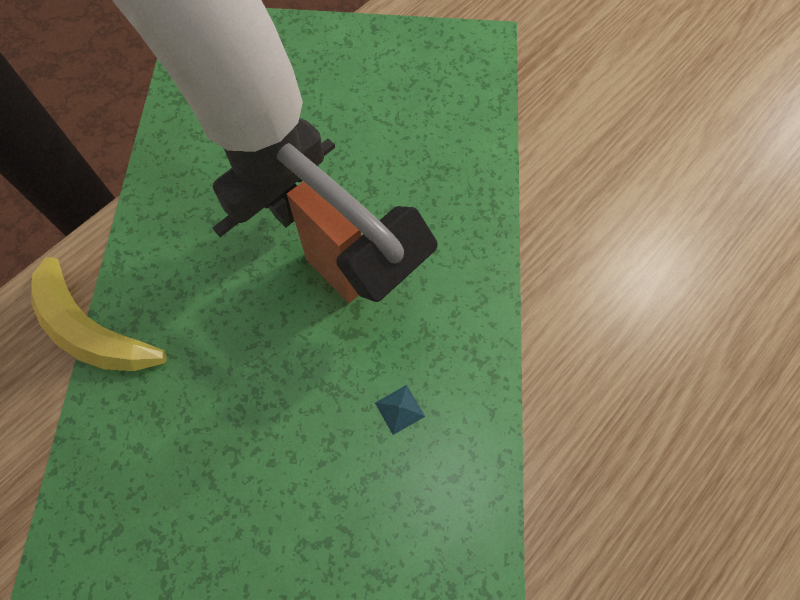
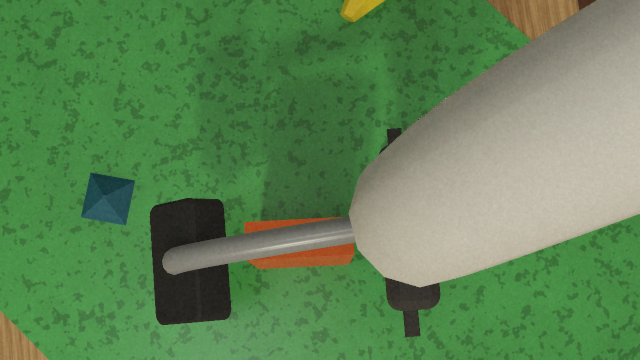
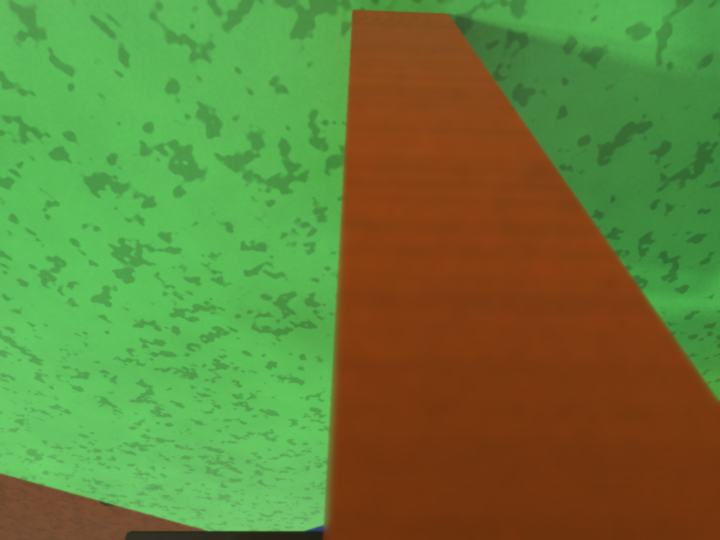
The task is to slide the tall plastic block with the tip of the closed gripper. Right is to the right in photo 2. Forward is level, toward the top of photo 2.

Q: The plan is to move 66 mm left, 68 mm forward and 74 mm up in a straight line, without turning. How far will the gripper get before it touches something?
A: About 33 mm
